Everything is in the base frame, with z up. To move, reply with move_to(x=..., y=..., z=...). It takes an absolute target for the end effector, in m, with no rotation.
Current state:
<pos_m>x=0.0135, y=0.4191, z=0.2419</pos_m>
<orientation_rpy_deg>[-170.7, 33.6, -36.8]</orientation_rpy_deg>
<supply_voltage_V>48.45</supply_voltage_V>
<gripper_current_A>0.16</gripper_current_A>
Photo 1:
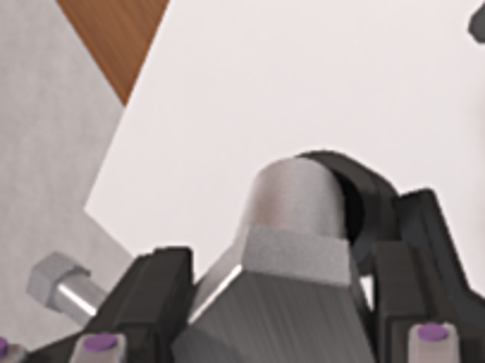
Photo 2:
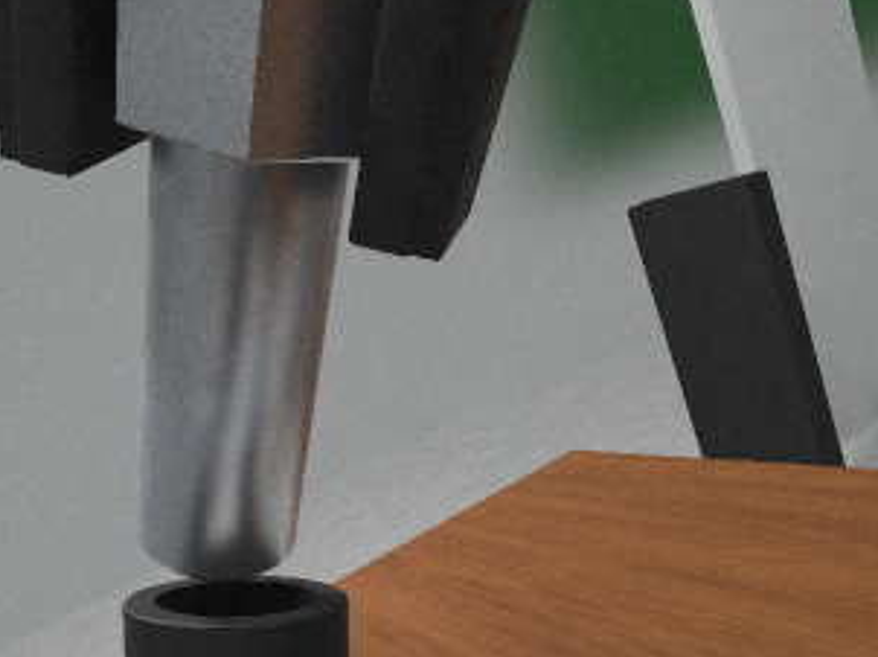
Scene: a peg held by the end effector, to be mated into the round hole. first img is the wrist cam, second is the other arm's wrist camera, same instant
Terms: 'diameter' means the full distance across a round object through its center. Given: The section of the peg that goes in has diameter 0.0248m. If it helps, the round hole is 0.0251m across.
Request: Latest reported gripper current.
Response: 0.16 A
